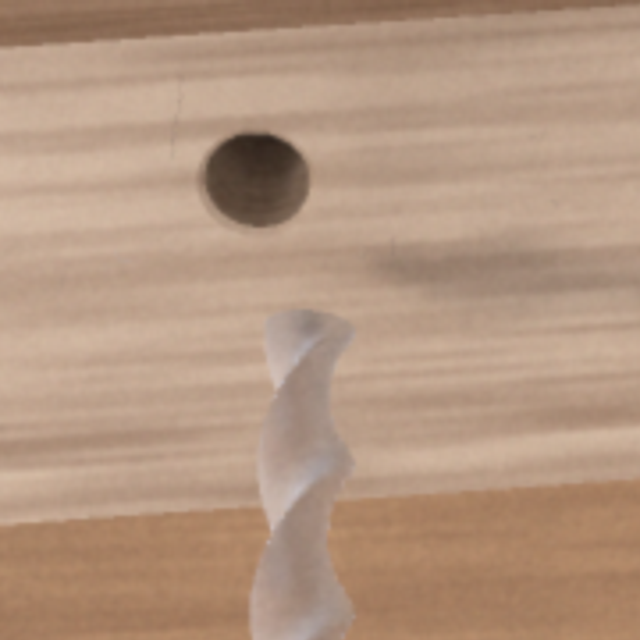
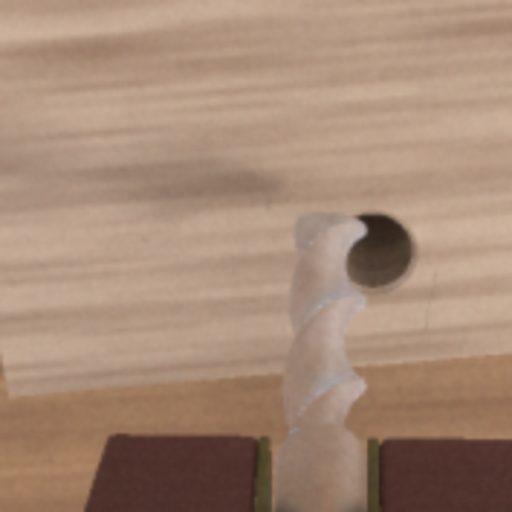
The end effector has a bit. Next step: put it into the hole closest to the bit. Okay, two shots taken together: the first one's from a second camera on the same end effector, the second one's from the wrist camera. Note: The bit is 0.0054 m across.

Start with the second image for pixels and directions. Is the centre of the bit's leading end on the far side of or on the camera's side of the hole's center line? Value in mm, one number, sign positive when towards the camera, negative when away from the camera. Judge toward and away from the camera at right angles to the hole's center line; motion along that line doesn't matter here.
5.0
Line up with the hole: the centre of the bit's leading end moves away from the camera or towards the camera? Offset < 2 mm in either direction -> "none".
away
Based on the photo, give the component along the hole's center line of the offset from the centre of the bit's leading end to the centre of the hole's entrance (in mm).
7.6 mm
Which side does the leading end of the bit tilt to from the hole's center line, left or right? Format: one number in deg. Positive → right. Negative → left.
0.0
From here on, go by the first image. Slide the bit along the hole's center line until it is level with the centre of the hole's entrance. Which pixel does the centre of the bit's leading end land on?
(312, 260)
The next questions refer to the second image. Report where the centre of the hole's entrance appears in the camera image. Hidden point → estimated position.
(372, 252)
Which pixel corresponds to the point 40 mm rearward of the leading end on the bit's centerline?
(321, 479)
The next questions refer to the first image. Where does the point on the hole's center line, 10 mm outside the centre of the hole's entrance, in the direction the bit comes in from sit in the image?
(252, 272)
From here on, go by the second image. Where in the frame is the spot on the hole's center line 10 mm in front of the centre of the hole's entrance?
(373, 303)
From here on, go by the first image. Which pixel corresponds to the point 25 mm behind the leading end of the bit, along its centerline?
(303, 587)
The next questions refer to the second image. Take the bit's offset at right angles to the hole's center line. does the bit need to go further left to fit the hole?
no
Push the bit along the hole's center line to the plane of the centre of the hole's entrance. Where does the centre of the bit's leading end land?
(331, 190)
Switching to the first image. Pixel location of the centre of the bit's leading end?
(310, 327)
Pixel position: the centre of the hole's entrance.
(257, 184)
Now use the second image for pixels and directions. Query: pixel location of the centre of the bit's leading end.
(330, 227)
